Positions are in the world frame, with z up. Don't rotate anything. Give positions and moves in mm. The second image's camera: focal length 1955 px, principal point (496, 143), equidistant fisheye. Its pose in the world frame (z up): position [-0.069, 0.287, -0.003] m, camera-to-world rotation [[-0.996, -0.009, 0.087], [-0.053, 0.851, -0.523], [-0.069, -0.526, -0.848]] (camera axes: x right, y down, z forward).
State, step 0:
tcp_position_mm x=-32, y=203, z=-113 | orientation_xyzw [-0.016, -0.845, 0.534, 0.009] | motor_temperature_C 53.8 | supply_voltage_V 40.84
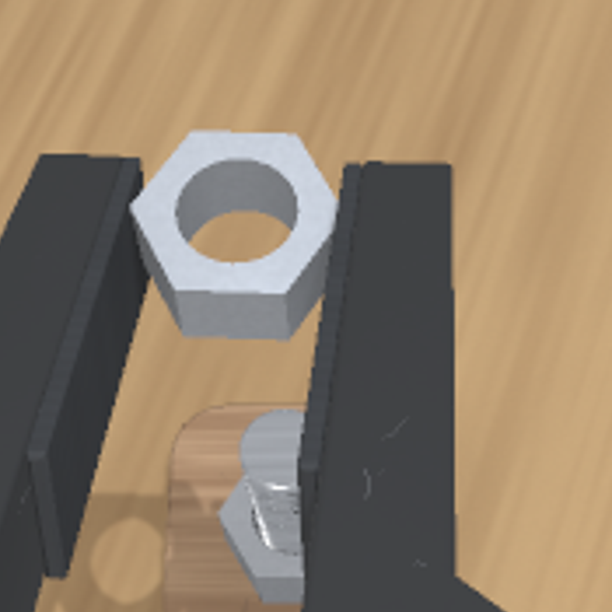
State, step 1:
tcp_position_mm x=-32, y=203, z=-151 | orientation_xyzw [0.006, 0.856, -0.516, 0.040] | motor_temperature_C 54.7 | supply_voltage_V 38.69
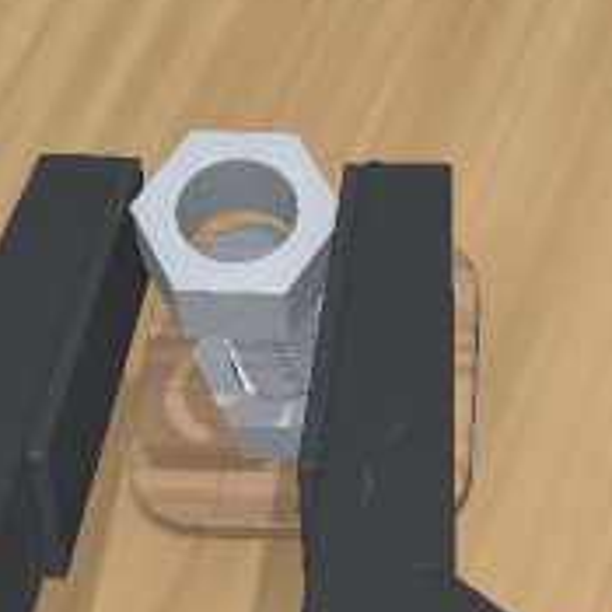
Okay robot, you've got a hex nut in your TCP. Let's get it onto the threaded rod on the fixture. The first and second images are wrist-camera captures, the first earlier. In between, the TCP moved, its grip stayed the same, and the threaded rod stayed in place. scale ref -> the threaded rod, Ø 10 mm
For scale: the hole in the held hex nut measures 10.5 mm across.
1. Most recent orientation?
[0.006, 0.856, -0.516, 0.040]
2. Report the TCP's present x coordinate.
-32
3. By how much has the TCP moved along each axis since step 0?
x=0, y=0, z=-38
